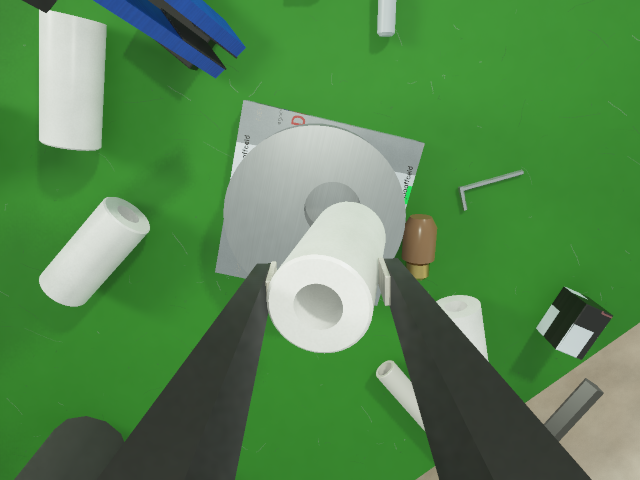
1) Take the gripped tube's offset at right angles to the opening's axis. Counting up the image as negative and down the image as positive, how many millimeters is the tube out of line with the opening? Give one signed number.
-4 mm
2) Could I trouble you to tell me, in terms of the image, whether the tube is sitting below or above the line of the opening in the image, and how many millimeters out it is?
Above, 4 mm
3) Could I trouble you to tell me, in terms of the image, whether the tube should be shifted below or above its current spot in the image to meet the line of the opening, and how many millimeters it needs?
Below, 4 mm
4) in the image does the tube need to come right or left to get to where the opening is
left
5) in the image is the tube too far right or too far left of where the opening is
too far right
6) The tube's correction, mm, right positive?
-6 mm
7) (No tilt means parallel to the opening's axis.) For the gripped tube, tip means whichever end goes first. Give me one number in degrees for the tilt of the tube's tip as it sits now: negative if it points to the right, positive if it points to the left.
-11°
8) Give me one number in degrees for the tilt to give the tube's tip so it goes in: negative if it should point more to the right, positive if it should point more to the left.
+11°
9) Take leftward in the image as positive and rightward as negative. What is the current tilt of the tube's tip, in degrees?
-11°
